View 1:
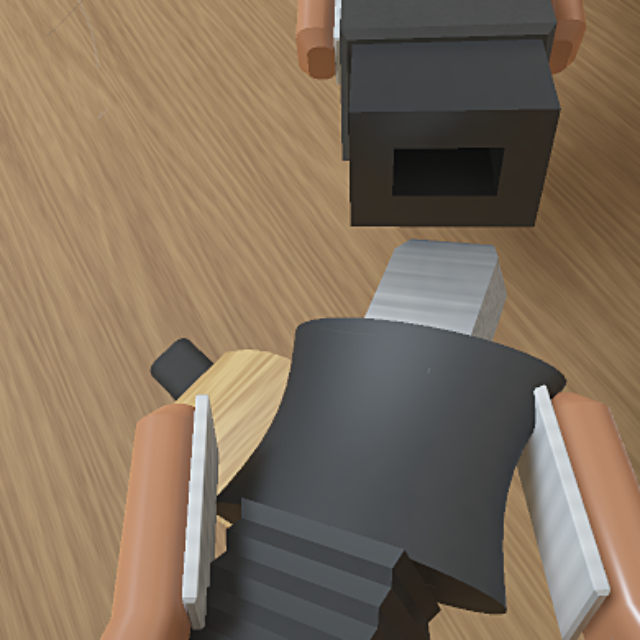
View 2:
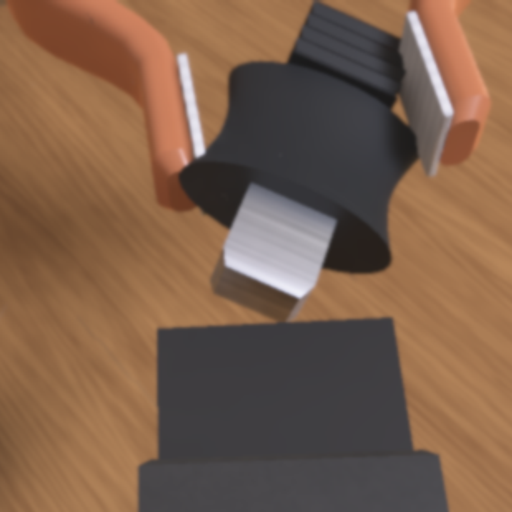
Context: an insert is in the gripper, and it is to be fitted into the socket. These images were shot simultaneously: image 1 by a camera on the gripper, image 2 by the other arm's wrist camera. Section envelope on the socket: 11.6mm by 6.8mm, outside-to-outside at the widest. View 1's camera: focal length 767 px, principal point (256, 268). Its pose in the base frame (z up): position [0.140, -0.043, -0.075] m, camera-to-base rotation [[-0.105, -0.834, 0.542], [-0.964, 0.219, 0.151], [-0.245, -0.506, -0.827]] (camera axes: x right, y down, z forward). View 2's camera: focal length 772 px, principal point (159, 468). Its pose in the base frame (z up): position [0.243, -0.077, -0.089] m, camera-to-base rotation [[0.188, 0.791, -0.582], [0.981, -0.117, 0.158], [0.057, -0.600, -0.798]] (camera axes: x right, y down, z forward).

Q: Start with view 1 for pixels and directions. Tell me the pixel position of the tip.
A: (456, 257)
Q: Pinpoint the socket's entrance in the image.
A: (446, 172)
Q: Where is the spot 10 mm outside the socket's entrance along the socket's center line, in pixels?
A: (451, 235)
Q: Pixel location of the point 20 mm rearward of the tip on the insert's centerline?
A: (391, 424)
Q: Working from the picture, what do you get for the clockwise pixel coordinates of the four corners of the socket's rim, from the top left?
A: (394, 148), (504, 147), (496, 196), (392, 196)
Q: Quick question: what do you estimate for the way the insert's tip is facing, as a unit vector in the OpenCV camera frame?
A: [0.42, -0.76, 0.50]
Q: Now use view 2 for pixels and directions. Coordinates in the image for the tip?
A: (255, 295)
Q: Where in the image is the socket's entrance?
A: (268, 370)
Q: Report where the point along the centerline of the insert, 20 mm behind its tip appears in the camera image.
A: (300, 178)
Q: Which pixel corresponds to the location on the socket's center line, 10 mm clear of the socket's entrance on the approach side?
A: (262, 288)
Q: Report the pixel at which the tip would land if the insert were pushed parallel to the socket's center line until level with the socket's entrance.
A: (261, 381)
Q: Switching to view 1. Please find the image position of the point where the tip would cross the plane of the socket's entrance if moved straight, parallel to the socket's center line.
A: (449, 188)
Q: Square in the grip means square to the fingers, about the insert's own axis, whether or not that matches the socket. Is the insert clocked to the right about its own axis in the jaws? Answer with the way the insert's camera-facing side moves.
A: no
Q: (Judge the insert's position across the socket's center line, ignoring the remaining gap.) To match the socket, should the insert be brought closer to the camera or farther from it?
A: Closer
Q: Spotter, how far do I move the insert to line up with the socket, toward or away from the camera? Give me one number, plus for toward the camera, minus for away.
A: +2 mm
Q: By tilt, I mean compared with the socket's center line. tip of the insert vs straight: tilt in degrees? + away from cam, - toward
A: -5°
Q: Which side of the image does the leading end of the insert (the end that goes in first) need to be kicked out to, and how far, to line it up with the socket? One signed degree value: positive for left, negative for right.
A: 20°
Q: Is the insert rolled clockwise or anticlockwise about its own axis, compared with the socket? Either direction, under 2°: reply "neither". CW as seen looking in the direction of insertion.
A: anticlockwise
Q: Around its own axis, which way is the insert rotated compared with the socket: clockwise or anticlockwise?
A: anticlockwise
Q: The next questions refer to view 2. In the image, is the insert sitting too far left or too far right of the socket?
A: Left
